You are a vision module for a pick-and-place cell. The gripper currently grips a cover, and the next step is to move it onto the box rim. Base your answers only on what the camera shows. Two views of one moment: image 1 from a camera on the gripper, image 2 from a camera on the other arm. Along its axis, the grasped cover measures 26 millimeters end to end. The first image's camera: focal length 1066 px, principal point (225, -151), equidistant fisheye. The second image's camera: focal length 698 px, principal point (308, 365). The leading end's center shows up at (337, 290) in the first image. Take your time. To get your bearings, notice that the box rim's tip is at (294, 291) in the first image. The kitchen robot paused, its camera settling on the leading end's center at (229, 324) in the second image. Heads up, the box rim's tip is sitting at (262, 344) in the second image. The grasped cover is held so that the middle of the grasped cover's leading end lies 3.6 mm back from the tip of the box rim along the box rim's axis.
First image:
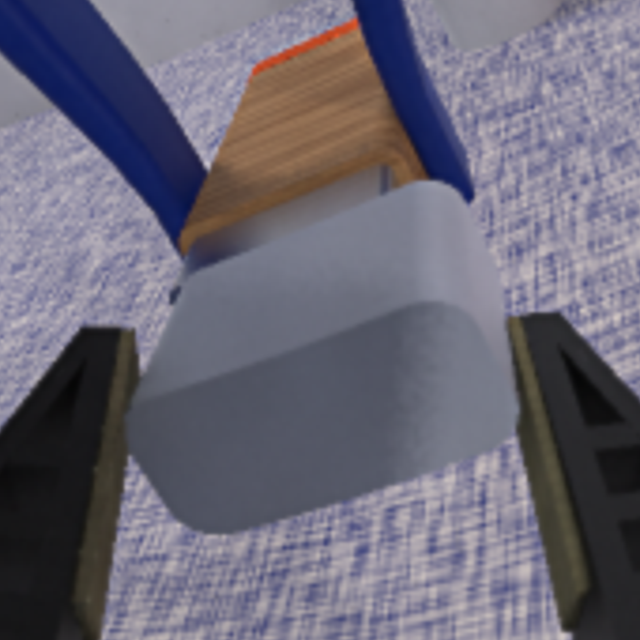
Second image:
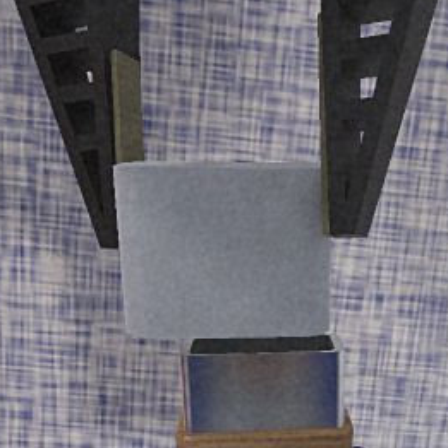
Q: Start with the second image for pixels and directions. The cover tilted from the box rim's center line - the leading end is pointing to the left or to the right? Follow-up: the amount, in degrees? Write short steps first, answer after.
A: Leading end at (229, 324)
20 mm back along its center line: (226, 202)
If it were straight, that would be at (224, 202)
The difference has a component of 1.8 px to the right
At about 6.36 px/mm, that's 1.8 / 6.36 = 0.3 mm
Its tail end leans asin(0.3 / 20) = 1° that way, so its leading end points to the left
So: Left, 1 degree

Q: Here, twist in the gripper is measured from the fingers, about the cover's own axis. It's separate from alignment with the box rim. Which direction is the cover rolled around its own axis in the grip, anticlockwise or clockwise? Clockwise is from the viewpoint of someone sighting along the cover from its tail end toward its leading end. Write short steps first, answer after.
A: Across its leading end, its midline runs from (130, 326) to (327, 322)
Square in the fingers, that would run from (145, 314) to (322, 334)
So it's rolled about 26° anticlockwise
So: Anticlockwise

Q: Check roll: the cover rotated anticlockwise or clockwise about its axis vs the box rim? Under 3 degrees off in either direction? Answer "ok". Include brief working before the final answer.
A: Across its leading end, its midline runs from (130, 326) to (327, 322)
Matched to the box rim, that would run from (130, 325) to (327, 323)
So it's rolled about 1° anticlockwise
So: ok

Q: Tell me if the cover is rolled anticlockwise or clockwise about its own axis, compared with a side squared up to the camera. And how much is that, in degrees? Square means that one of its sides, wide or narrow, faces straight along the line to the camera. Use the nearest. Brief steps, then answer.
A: Across its leading end, its midline runs from (130, 326) to (327, 322)
Square to the camera, that would run from (129, 326) to (326, 322)
So it's rolled about 1° clockwise
So: Clockwise, 1 degree

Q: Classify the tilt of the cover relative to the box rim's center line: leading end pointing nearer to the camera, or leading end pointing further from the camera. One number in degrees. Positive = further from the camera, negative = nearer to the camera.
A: 0

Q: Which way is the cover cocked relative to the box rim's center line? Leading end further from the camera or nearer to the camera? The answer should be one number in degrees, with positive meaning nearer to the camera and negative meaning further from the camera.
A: 0

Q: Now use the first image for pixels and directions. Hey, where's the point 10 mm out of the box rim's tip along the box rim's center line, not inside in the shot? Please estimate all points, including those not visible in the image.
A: (285, 336)

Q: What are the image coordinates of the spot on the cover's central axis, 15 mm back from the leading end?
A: (326, 364)

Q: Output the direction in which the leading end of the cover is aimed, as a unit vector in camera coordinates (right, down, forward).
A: [0.16, -0.08, 0.98]

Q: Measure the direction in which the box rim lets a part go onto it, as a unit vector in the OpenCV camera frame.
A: [0.15, -0.08, 0.99]

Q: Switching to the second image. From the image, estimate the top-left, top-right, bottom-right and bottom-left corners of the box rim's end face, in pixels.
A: (184, 337), (338, 333), (345, 351), (178, 356)

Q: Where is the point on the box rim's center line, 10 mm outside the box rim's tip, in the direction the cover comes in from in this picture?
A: (260, 286)

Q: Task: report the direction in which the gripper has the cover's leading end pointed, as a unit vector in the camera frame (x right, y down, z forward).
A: [-0.01, 0.94, 0.33]

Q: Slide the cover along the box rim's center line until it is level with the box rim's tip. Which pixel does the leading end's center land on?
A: (230, 344)

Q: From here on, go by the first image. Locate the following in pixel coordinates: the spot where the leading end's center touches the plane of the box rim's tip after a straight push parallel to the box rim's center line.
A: (338, 275)

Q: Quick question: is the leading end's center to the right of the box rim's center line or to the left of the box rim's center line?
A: Right

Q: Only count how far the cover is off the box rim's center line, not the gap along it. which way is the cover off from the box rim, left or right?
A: right
